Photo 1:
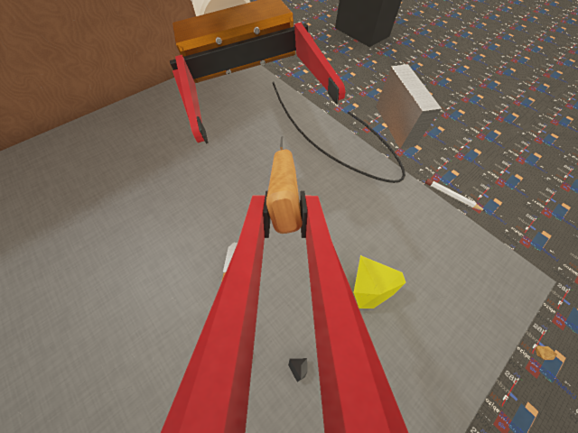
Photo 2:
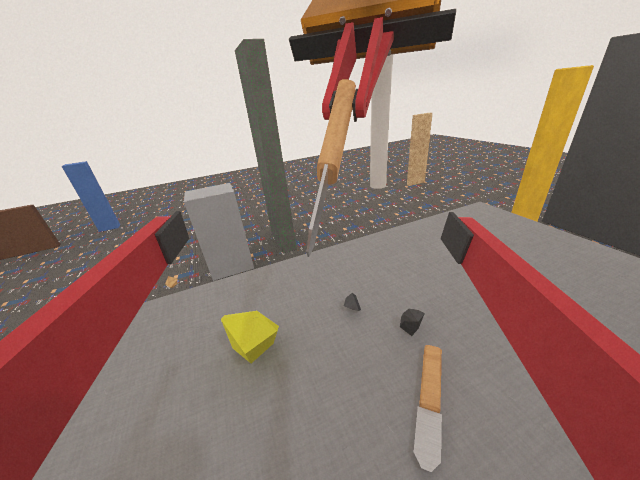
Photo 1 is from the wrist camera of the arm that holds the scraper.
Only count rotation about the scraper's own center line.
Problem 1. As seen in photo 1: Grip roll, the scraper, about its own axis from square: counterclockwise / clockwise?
counterclockwise

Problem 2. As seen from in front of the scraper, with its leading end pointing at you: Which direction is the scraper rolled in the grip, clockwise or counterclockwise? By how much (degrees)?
13 degrees clockwise

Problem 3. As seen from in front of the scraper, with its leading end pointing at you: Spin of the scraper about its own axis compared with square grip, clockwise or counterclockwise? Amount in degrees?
13 degrees clockwise

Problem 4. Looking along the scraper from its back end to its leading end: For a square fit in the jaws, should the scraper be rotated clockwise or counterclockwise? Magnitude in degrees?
13 degrees clockwise
